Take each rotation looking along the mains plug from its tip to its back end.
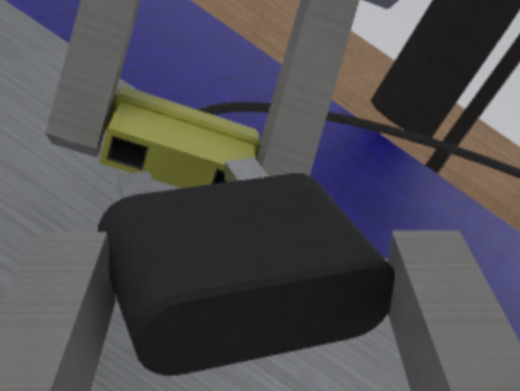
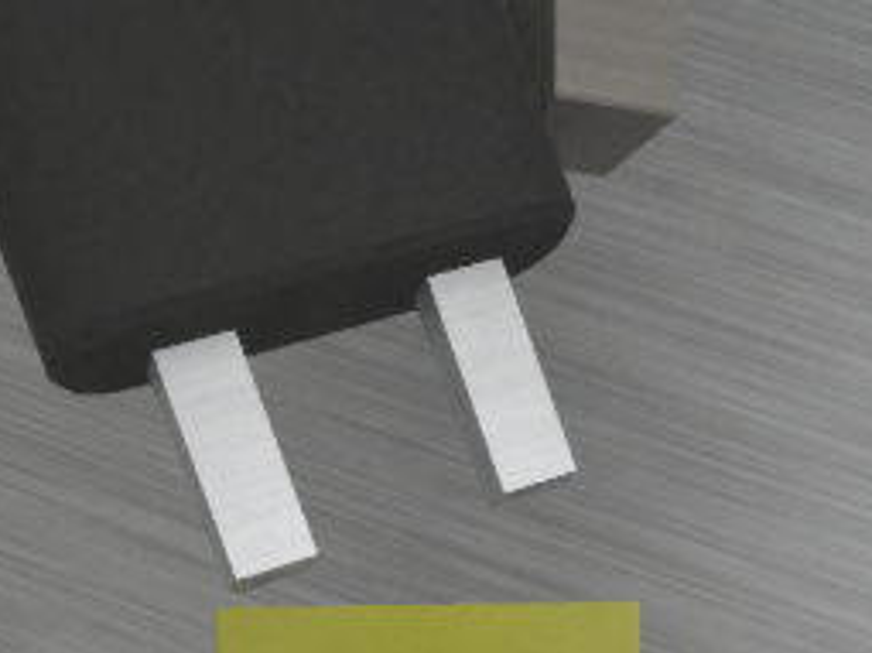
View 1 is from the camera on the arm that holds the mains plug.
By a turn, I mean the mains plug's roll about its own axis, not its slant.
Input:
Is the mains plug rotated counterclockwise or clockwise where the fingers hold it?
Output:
counterclockwise
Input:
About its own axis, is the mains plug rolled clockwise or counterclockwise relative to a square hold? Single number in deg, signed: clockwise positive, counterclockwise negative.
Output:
-3
